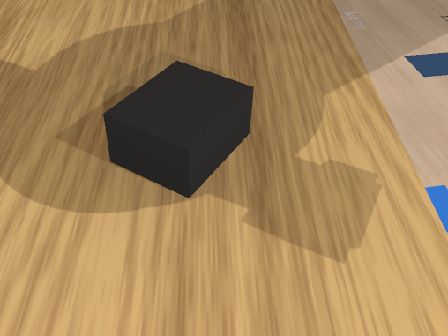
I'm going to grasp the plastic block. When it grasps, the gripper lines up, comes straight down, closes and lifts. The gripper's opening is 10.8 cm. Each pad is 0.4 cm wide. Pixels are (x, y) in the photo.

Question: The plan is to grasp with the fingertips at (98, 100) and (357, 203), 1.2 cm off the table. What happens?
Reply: It's held firmly, and lifts cleanly.
